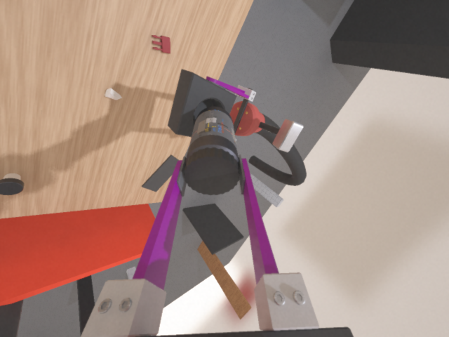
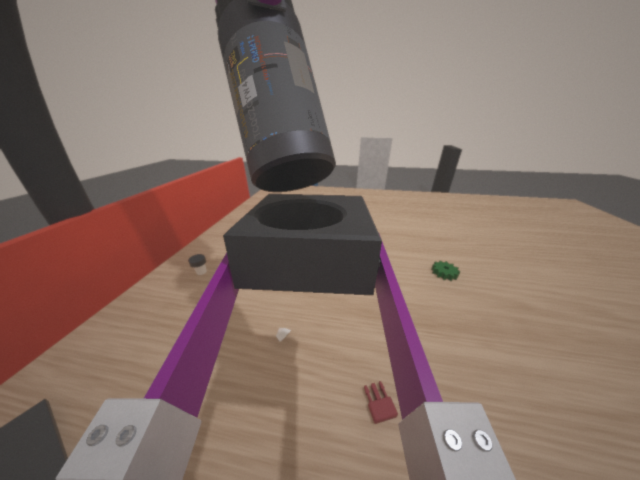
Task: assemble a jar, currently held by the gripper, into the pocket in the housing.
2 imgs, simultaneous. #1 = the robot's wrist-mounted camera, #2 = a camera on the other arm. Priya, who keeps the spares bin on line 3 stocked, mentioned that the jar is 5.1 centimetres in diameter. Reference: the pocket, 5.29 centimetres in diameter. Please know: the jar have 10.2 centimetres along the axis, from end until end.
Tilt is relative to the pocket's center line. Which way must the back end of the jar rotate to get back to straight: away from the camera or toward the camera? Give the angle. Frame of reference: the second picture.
Toward the camera, 31°

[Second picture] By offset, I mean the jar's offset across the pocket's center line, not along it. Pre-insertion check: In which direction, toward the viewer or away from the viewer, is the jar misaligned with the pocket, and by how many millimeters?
Away from the viewer, 4.4 mm

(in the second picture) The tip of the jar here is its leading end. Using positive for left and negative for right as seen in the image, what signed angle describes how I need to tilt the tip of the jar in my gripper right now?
11°

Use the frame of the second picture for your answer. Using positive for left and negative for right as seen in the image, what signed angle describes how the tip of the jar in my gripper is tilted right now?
-11°

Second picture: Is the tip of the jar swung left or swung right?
It's swung right.

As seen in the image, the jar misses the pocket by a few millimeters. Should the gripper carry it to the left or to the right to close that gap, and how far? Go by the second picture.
To the right, 2.6 mm
